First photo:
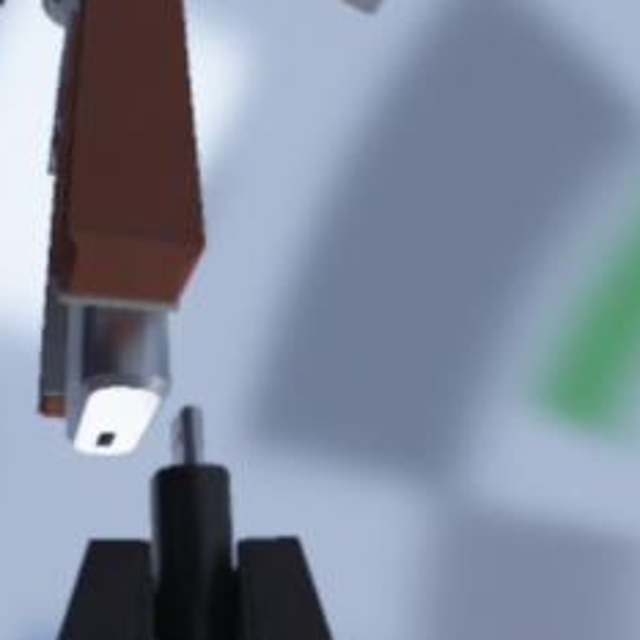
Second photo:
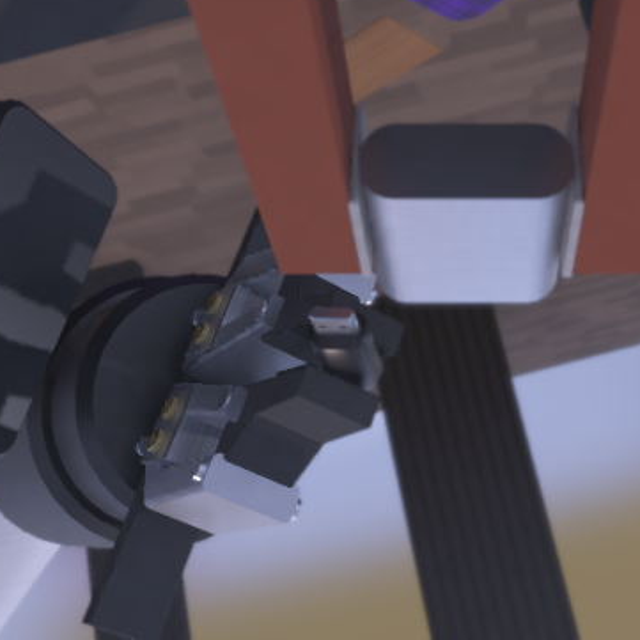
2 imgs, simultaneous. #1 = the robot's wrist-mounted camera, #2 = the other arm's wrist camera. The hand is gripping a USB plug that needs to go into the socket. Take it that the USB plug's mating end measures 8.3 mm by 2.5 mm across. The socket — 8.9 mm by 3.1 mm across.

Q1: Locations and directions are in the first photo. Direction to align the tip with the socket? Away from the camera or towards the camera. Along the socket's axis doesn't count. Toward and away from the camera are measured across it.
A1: Away
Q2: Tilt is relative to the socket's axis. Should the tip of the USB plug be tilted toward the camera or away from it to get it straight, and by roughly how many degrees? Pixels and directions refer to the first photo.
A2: Away from the camera, 4°
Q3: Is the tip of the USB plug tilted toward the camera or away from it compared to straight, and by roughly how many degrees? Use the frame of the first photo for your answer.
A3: Toward the camera, 4°
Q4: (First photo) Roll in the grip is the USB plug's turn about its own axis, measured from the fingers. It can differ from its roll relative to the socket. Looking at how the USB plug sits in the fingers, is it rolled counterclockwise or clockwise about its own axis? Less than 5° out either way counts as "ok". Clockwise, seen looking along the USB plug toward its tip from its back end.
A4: Clockwise
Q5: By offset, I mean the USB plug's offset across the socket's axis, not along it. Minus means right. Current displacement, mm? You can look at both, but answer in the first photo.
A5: -11.0 mm
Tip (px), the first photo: (185, 414)
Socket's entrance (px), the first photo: (105, 439)
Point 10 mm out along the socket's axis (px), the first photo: (105, 499)
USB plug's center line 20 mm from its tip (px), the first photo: (193, 586)
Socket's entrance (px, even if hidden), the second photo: (507, 270)
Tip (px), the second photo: (330, 313)
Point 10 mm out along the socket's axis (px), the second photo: (506, 294)
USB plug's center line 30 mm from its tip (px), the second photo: (357, 376)
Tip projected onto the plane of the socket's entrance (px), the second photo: (326, 295)
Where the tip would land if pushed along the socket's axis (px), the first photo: (183, 358)
